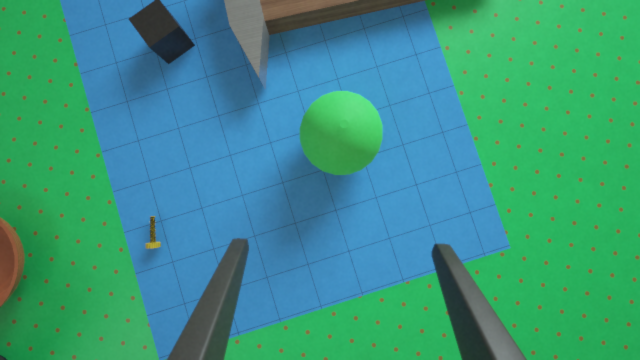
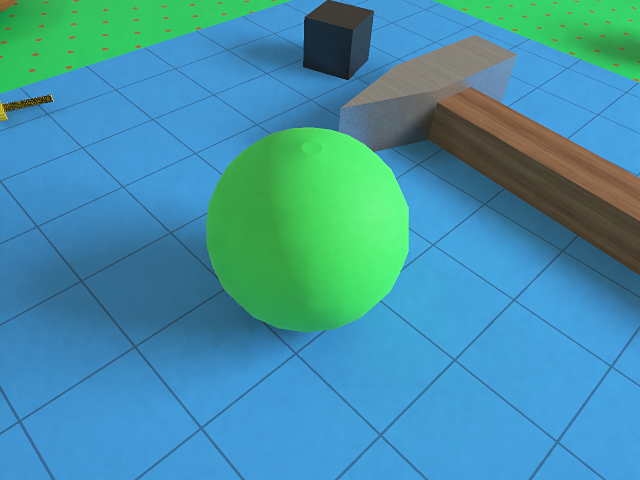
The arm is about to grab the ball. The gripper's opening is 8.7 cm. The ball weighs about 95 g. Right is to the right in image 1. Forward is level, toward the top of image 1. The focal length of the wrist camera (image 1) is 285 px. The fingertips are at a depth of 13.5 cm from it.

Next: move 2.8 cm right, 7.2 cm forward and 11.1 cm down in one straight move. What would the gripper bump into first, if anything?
The ball

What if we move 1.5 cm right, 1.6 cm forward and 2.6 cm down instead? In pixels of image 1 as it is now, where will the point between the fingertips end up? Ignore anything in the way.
[363, 209]

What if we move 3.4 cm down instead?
[336, 235]

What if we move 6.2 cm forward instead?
[339, 115]

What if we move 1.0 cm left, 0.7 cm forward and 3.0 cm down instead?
[319, 224]

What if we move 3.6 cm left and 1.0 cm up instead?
[260, 249]

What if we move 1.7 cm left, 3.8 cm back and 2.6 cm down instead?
[306, 307]

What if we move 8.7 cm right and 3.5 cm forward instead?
[522, 172]

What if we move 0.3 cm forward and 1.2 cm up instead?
[342, 244]
